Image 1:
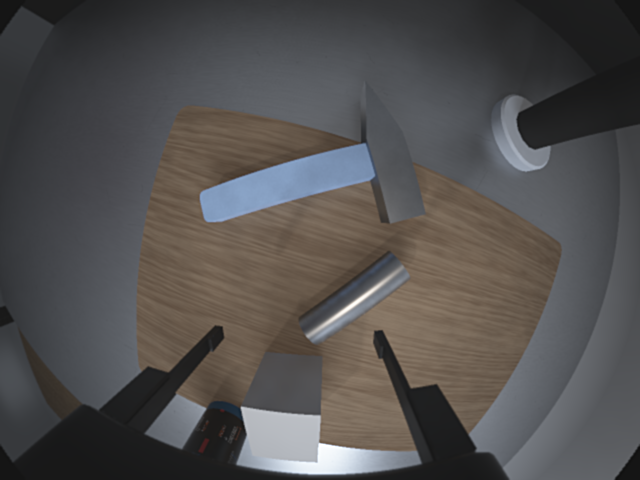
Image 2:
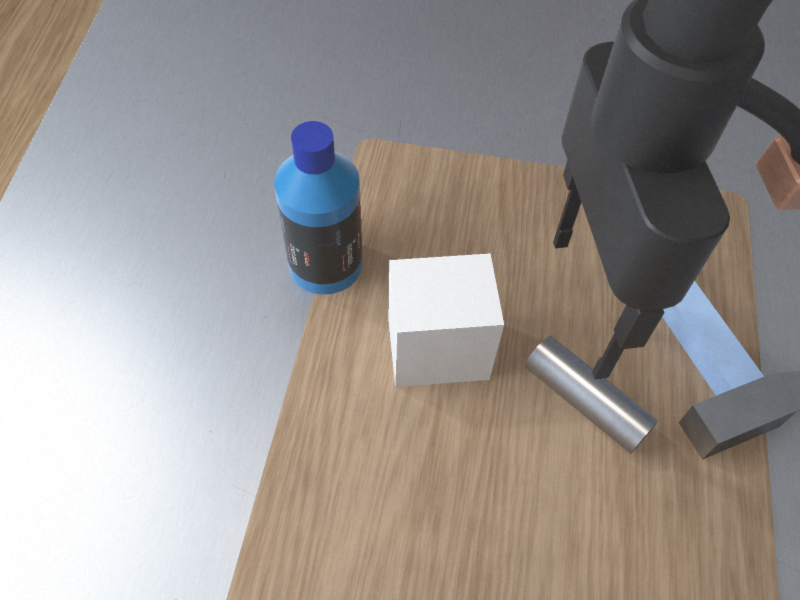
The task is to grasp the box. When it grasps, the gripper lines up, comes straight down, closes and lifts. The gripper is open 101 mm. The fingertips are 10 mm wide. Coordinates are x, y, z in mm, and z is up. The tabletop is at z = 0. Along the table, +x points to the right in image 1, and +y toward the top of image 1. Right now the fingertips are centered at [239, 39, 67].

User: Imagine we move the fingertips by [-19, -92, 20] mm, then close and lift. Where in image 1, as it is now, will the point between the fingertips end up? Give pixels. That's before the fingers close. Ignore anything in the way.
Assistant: [274, 442]

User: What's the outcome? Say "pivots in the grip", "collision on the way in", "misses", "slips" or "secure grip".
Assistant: misses

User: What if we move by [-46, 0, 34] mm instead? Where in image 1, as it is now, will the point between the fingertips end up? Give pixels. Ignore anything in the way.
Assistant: [209, 358]

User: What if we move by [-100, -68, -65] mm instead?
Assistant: [214, 354]

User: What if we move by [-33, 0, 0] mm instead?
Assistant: [247, 334]

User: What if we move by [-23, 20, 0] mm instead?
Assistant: [259, 308]

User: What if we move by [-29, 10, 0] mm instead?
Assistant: [251, 321]

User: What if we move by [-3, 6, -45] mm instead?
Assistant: [298, 304]

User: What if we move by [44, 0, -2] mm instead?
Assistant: [362, 336]
